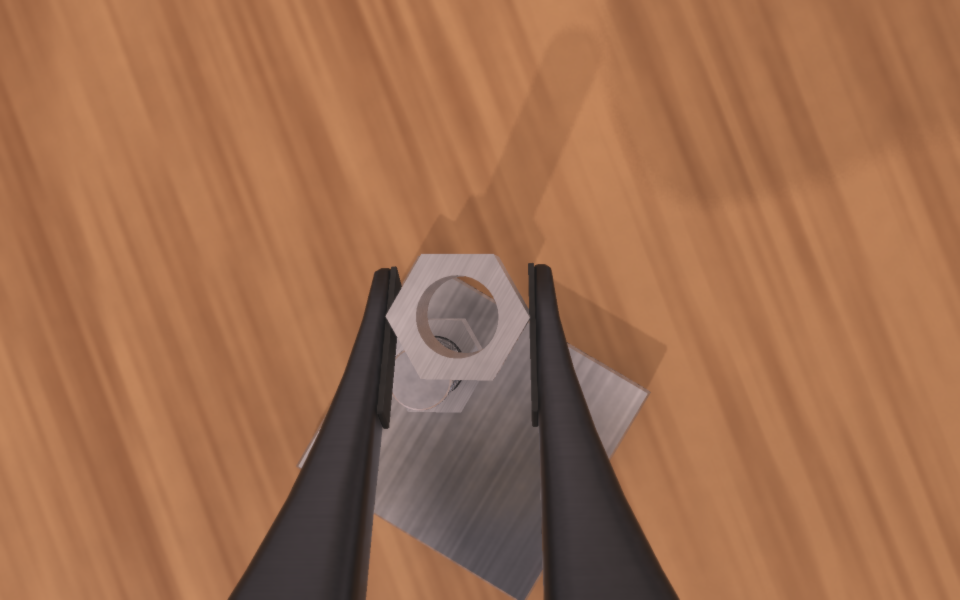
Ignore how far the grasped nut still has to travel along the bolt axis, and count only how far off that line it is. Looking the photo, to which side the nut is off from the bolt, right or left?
Right
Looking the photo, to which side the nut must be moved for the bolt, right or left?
Left
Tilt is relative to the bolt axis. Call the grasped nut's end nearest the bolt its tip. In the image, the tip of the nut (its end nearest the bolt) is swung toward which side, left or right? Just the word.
right
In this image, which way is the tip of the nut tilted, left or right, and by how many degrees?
Right, 3 degrees
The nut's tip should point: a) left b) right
a
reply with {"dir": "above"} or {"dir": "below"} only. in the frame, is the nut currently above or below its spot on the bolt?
{"dir": "above"}
